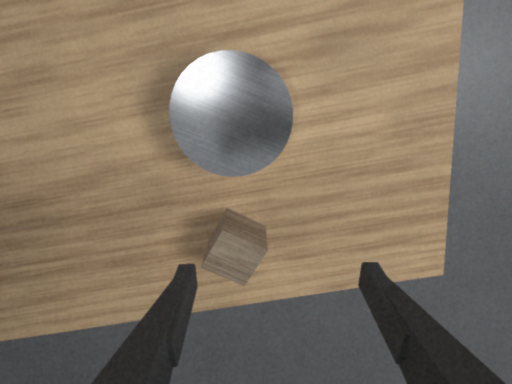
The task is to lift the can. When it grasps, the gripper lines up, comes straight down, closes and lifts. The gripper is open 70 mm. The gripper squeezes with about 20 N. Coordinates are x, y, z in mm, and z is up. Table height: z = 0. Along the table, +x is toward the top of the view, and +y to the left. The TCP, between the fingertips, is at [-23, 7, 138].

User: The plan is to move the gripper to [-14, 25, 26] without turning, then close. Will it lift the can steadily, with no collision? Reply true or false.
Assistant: false

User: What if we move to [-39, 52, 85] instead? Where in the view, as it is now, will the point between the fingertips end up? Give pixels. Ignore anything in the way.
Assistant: [198, 240]

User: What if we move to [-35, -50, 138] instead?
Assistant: [405, 295]

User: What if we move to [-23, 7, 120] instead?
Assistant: [275, 250]

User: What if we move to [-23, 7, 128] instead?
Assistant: [276, 260]
